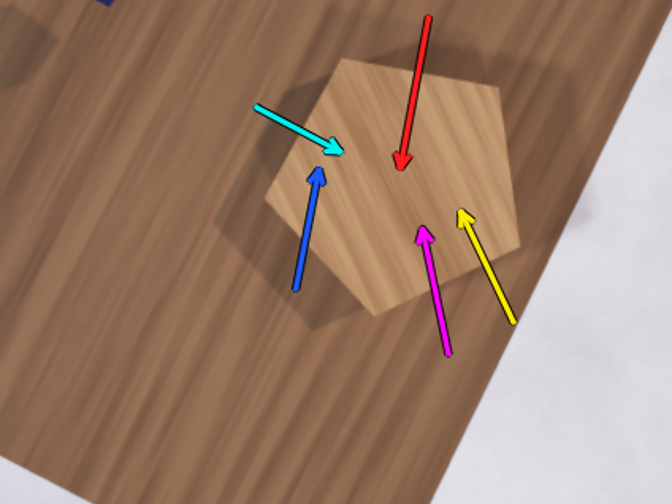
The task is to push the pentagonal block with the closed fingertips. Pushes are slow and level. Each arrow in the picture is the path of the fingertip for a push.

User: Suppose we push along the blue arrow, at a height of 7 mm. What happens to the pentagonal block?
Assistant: It slides, and turns clockwise by about 25° (seen from above).
